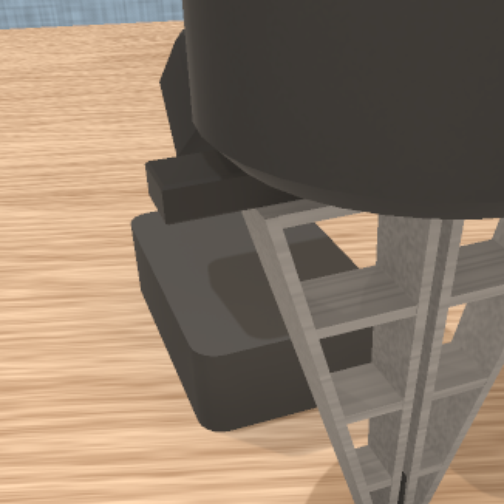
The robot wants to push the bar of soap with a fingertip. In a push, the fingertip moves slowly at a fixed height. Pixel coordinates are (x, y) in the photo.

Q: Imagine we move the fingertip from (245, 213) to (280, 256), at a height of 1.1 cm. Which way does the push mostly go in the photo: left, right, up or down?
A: down

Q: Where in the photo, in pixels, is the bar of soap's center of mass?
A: (249, 294)

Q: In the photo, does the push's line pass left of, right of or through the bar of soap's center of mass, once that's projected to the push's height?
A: Right of it

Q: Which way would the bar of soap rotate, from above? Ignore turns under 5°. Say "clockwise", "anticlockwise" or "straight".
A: clockwise
